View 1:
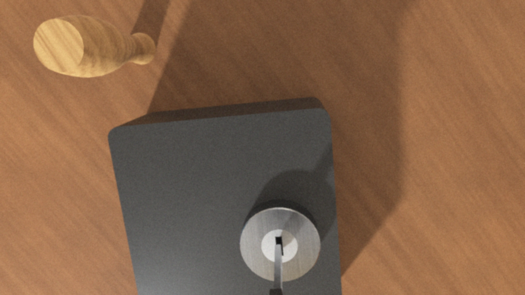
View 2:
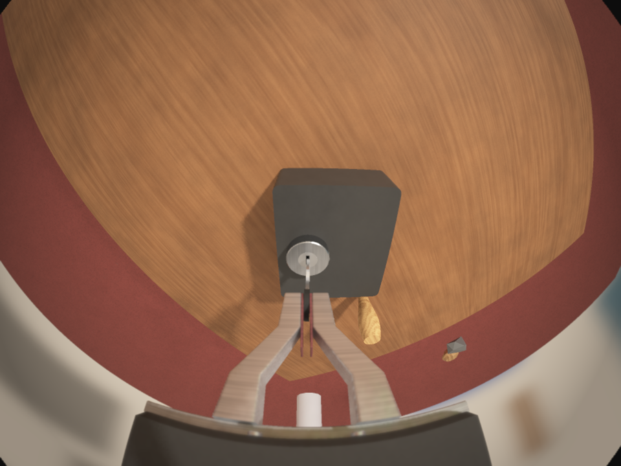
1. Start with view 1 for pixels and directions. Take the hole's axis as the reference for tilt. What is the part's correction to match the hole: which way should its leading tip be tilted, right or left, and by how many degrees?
Right, 2 degrees
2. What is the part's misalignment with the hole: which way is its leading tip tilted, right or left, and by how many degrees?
Left, 2 degrees
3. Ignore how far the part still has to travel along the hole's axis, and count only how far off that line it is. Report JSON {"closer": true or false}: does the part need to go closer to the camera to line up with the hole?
{"closer": true}
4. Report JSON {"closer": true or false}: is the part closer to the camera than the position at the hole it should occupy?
{"closer": false}
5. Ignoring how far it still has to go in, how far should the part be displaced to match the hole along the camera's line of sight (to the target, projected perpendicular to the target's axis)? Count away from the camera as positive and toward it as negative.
-0.9 mm
